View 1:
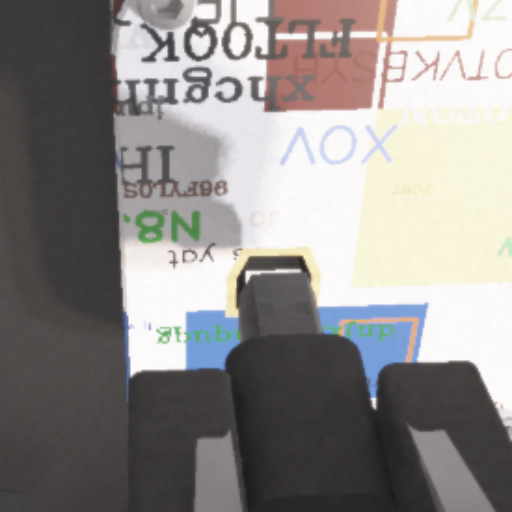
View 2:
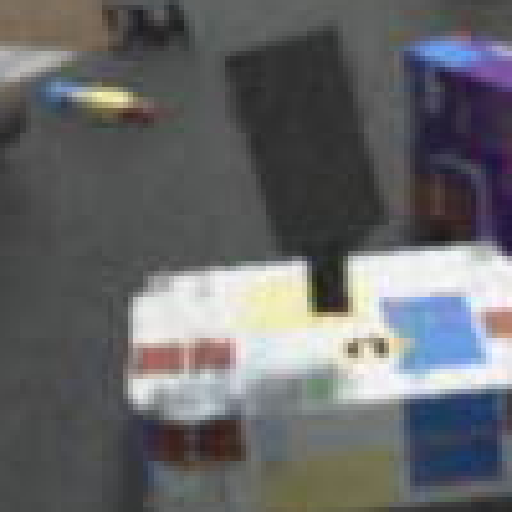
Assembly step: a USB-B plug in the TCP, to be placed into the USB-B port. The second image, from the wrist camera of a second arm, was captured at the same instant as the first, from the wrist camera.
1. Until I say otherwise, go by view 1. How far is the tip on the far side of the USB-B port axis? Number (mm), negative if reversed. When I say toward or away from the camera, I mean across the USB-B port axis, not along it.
-5.9

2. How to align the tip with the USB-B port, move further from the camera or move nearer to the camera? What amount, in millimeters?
further, 5.9 mm

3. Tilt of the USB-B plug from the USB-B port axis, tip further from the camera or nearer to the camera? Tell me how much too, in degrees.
0°
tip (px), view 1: (276, 297)
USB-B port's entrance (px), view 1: (273, 282)
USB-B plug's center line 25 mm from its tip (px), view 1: (307, 484)
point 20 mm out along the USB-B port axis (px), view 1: (294, 410)
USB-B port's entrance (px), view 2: (366, 348)
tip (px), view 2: (330, 308)
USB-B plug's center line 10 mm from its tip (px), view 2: (325, 254)
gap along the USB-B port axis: 9.1 mm
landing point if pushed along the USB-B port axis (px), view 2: (334, 355)
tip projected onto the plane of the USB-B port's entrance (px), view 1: (267, 243)

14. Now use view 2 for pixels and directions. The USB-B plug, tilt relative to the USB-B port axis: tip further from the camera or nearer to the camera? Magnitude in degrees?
0°
